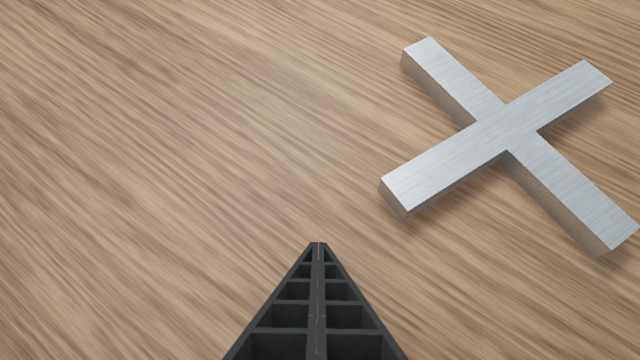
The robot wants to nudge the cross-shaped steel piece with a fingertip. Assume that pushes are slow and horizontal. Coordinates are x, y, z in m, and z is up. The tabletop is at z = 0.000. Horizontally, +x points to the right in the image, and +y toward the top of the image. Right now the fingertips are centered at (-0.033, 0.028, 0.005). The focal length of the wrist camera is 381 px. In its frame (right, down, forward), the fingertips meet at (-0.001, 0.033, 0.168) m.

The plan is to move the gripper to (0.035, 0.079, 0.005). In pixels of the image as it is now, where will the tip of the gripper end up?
(451, 158)

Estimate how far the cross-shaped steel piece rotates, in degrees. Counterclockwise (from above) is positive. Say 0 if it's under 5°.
0
